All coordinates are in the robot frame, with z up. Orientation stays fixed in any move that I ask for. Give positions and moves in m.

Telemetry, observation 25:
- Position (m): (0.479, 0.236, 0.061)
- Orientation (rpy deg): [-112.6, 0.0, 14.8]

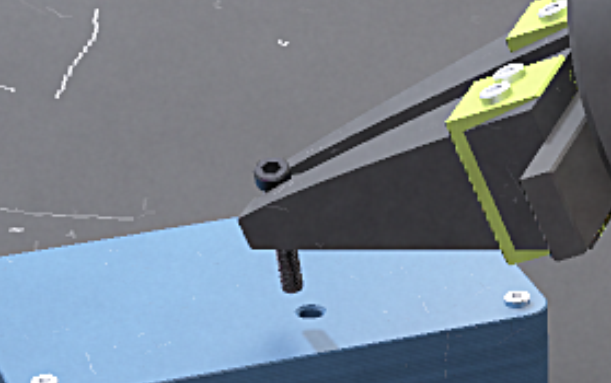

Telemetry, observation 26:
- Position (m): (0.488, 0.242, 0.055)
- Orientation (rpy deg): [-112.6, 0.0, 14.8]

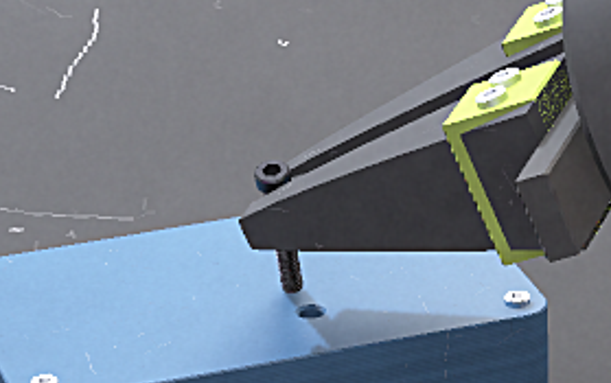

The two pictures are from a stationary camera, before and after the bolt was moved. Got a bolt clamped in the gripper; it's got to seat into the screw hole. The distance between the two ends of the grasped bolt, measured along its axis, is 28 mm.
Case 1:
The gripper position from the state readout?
(0.488, 0.242, 0.055)
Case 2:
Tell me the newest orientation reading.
[-112.6, 0.0, 14.8]
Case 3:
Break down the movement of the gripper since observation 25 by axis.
(0.009, 0.006, -0.006)
